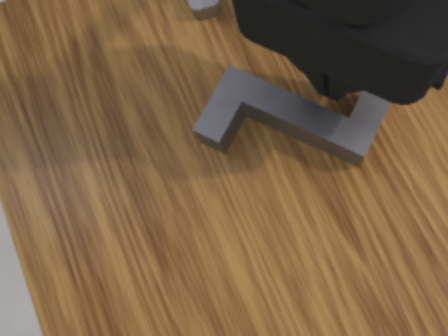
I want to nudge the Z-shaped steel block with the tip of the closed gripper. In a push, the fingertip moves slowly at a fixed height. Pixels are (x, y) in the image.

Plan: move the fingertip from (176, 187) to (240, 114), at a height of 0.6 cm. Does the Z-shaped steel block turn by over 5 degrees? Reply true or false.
true
